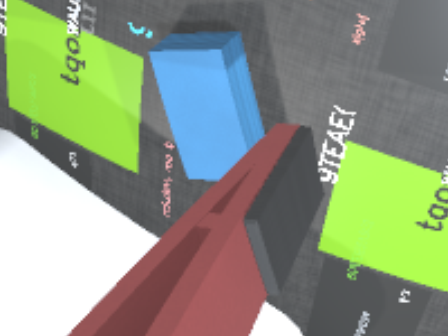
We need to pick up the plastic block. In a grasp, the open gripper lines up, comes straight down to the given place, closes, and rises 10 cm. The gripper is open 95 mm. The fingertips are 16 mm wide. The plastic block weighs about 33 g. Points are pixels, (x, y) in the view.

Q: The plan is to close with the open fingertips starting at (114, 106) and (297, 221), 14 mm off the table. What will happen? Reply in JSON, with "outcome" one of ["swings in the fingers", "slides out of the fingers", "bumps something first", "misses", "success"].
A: {"outcome": "slides out of the fingers"}
